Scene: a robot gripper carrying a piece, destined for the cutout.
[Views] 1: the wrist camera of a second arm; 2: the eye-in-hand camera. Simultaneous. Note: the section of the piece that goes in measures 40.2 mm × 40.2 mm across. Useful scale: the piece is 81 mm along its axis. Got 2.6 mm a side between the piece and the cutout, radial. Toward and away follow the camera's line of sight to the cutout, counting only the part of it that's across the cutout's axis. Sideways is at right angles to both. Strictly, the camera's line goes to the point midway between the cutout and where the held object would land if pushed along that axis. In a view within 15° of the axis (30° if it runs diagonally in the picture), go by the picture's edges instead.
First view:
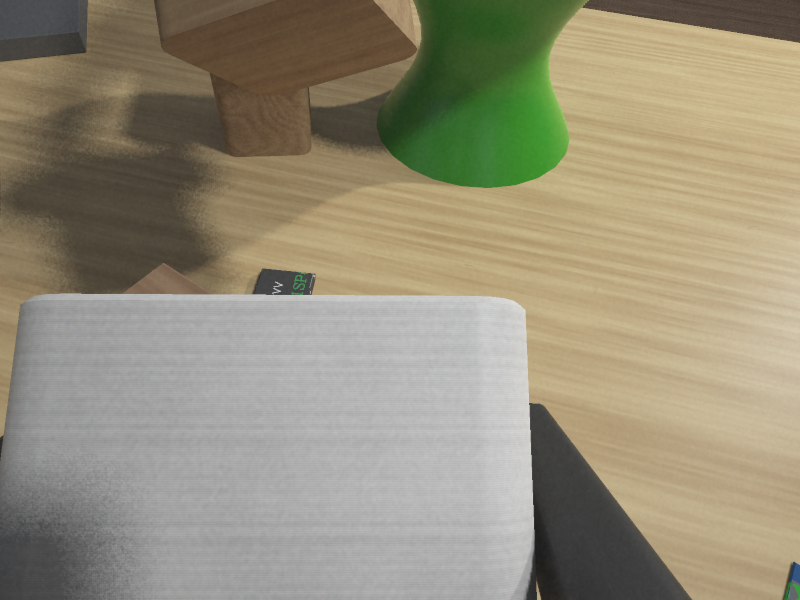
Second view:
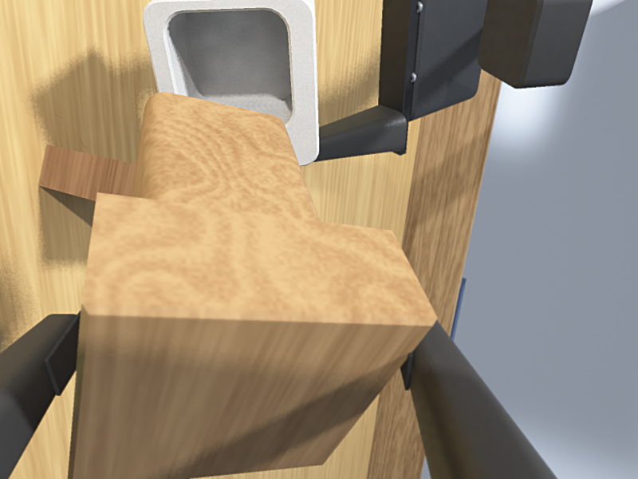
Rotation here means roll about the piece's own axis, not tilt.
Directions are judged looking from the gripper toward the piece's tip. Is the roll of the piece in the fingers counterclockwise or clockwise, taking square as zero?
Clockwise
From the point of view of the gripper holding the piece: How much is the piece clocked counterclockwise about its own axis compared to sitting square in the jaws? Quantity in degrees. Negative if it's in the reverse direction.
-21
